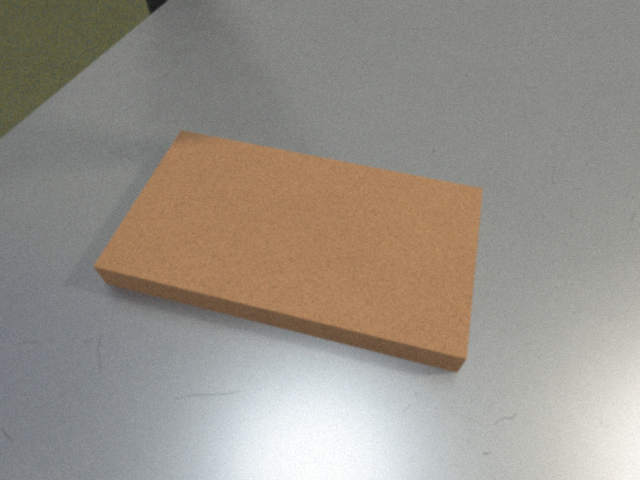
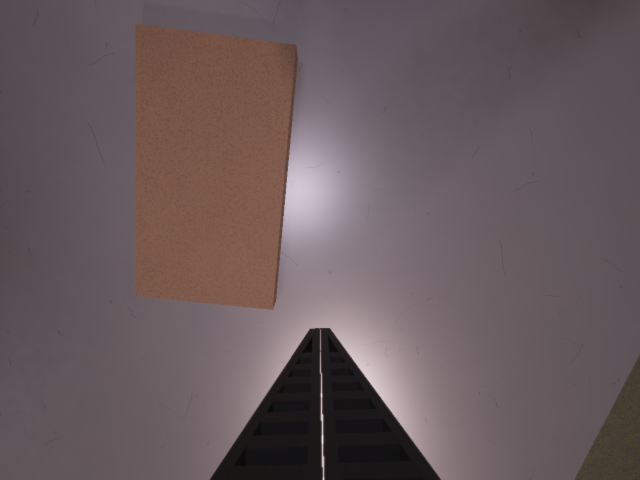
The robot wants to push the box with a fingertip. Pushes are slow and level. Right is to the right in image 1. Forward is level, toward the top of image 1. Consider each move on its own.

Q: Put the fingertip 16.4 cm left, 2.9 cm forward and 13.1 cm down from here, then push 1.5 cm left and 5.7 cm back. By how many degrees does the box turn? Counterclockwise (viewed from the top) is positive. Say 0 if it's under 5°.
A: 14

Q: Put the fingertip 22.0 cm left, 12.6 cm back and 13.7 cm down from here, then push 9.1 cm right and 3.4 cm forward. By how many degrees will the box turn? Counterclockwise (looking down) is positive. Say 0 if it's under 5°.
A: -15

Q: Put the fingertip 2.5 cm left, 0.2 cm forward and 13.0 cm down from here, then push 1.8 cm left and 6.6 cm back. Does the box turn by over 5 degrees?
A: Yes.

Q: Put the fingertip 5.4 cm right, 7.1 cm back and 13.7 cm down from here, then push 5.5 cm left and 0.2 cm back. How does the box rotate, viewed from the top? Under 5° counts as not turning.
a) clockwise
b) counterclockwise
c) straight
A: c

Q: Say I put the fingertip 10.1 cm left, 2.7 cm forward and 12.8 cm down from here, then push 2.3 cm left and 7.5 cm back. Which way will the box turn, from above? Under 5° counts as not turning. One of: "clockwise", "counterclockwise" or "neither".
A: counterclockwise

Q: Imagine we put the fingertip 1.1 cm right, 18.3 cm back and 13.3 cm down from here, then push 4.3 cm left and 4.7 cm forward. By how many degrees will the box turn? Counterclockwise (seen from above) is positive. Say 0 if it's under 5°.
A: 10

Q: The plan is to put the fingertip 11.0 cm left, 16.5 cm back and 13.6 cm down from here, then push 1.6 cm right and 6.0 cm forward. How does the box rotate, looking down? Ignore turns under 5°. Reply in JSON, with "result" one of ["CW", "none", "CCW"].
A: {"result": "none"}

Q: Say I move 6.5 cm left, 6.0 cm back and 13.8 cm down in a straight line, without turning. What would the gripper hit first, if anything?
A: The box

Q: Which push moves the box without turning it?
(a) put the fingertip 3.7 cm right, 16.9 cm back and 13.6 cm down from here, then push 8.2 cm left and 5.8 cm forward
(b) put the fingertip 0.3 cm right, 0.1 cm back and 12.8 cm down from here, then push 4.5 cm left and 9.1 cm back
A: (a)

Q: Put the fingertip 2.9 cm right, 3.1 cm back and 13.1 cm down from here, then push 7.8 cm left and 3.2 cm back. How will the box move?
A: It slides, and turns clockwise by about 15° (seen from above).

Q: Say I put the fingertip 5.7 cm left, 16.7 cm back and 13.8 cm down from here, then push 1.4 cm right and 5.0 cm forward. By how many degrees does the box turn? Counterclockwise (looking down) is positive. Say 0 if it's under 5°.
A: 15

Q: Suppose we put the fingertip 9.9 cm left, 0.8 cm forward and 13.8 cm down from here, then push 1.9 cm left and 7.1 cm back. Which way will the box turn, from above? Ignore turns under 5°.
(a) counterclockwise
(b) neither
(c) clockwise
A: a

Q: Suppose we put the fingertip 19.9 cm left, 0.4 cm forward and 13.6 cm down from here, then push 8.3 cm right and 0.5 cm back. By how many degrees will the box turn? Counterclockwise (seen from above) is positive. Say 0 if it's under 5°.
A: -18
